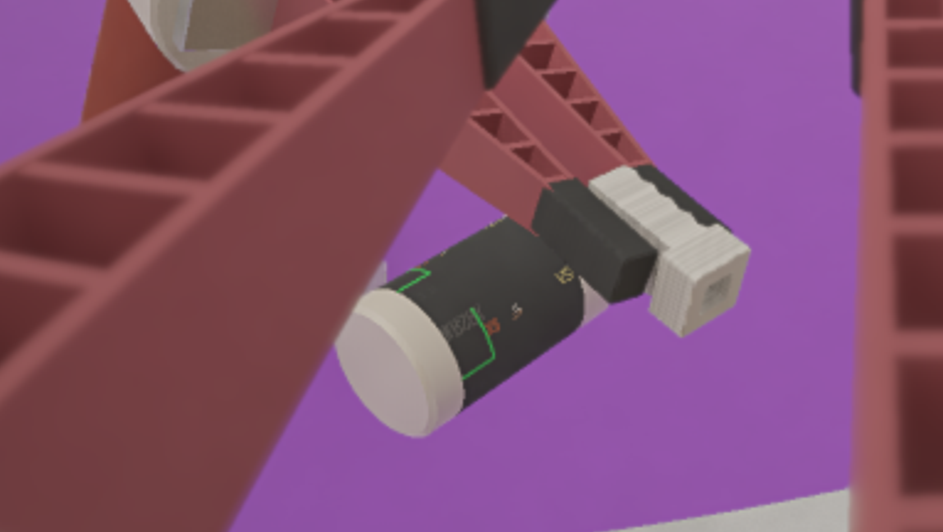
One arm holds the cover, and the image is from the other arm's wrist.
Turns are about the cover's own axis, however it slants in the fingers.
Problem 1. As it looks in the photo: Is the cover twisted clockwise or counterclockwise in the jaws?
Counterclockwise
